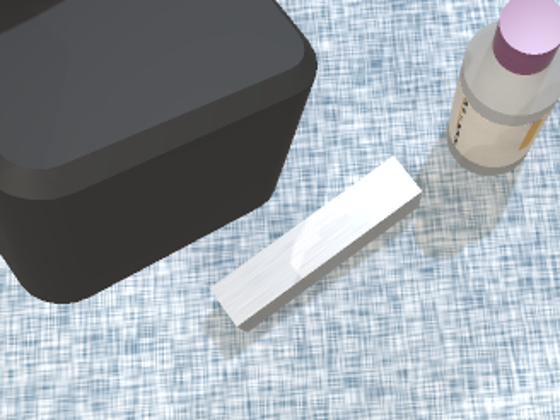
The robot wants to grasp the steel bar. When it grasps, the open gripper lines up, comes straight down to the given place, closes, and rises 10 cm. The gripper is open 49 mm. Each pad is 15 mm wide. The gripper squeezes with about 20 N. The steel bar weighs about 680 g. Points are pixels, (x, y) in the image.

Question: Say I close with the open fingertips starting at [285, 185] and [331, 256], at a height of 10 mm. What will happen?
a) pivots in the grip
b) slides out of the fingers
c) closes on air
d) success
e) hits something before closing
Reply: e
